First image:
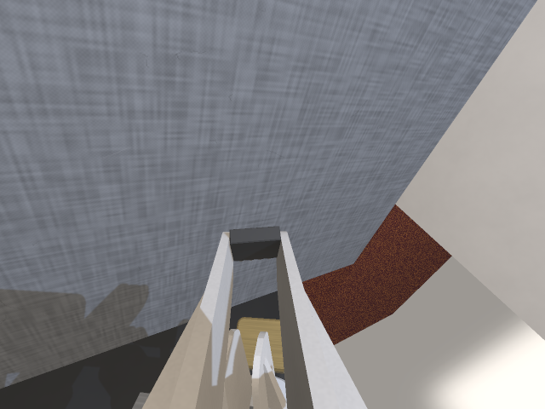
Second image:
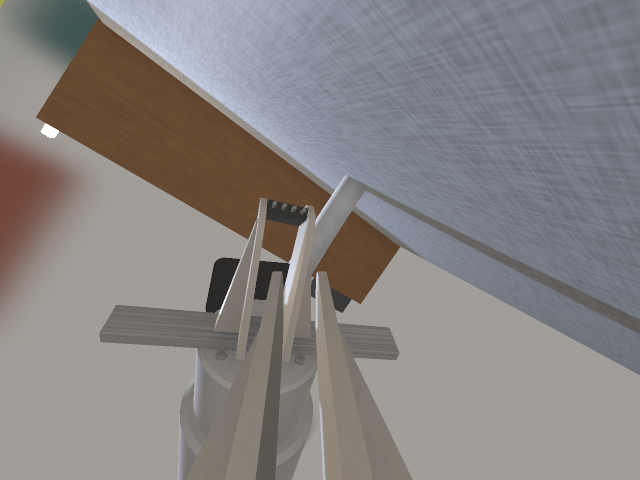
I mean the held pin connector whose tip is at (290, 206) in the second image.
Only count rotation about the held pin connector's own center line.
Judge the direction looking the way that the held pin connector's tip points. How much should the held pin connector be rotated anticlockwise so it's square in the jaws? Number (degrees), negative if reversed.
-4.4

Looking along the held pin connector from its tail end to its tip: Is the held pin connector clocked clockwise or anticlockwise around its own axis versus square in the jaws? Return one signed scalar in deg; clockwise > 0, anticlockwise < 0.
-4.4

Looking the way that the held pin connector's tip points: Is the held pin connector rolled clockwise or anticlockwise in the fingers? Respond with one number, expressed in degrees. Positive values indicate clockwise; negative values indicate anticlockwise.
-4.4
